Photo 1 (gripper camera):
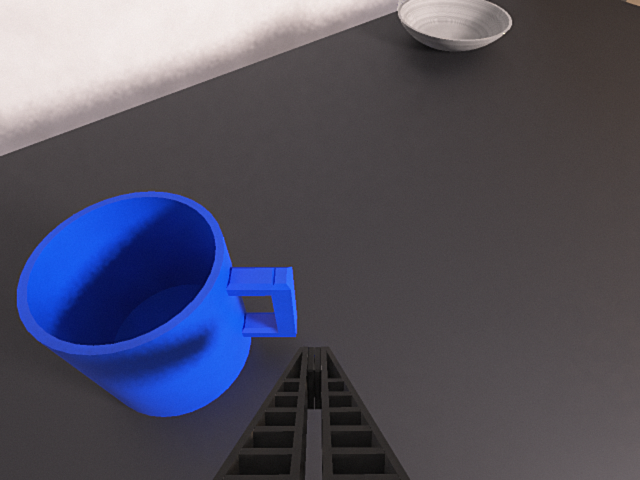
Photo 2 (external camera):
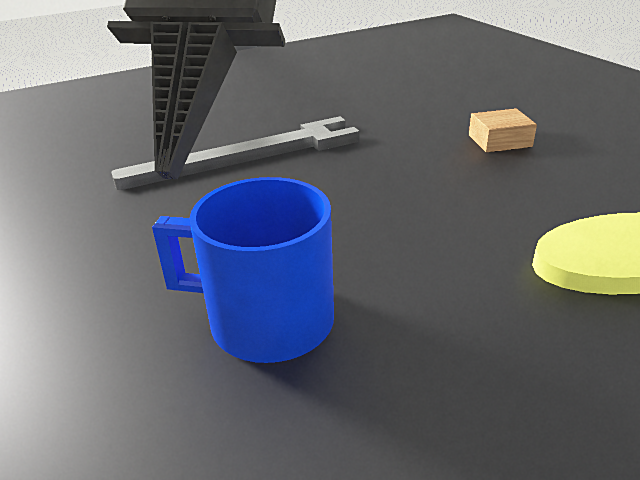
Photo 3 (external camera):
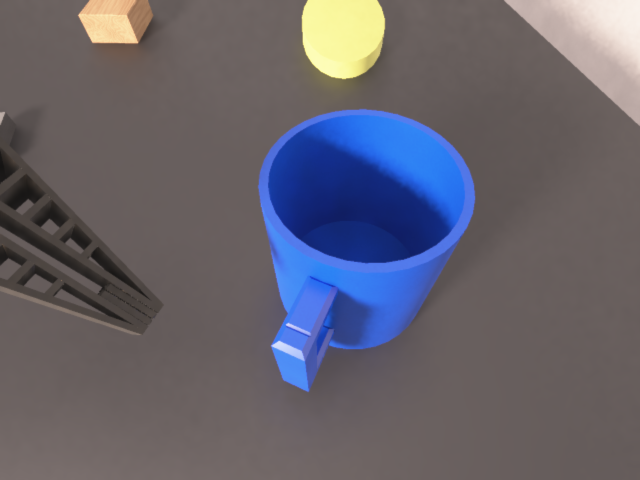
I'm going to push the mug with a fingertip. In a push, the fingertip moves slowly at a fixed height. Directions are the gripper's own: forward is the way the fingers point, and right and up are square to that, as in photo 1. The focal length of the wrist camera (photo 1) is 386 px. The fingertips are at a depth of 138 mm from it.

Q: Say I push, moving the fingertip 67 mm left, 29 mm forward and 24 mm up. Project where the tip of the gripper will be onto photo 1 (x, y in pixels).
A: [155, 276]

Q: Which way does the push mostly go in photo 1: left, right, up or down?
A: left

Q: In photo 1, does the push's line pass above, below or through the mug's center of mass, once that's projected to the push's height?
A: Through it

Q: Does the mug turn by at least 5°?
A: No.
